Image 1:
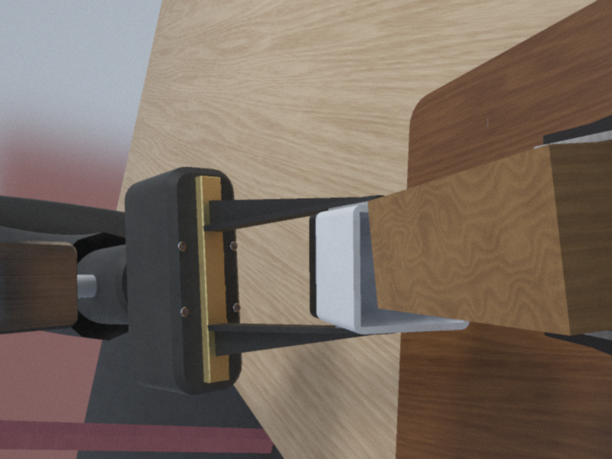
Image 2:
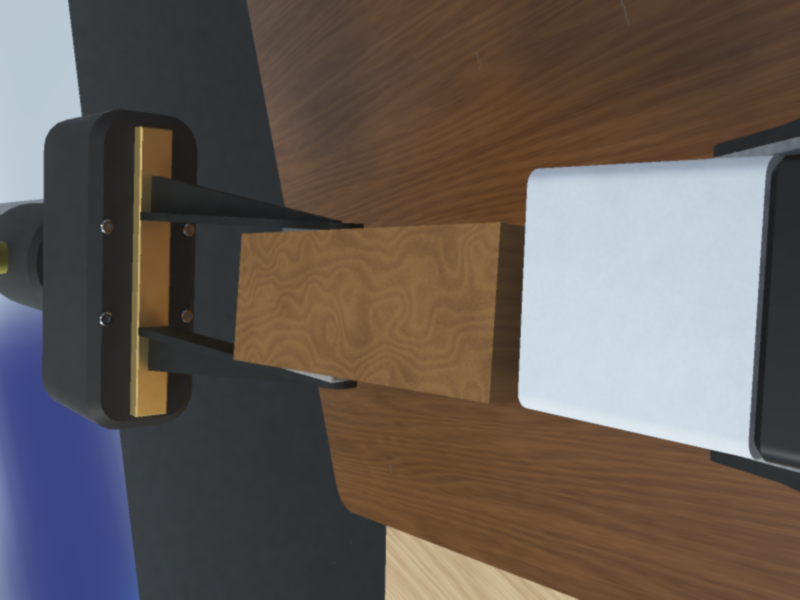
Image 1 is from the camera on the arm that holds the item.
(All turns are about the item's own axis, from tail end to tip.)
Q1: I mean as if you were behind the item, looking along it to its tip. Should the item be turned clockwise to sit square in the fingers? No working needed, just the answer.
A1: Yes
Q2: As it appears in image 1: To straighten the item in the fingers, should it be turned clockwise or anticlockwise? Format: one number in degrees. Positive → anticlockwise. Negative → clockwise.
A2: -5
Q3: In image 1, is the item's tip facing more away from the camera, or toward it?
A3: Away
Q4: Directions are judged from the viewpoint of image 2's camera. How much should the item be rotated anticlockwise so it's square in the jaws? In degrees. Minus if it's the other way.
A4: +5
